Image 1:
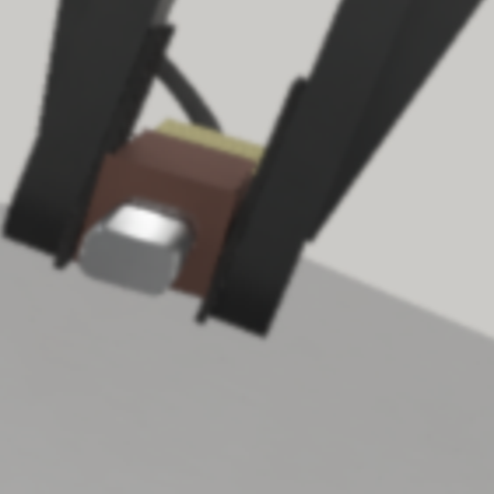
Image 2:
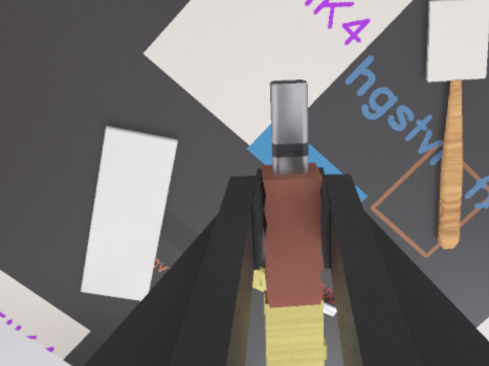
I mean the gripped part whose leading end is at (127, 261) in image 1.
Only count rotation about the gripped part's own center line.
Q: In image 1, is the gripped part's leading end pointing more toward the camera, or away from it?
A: Toward

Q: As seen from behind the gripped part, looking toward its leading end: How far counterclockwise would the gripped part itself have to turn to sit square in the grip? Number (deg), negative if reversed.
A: 5
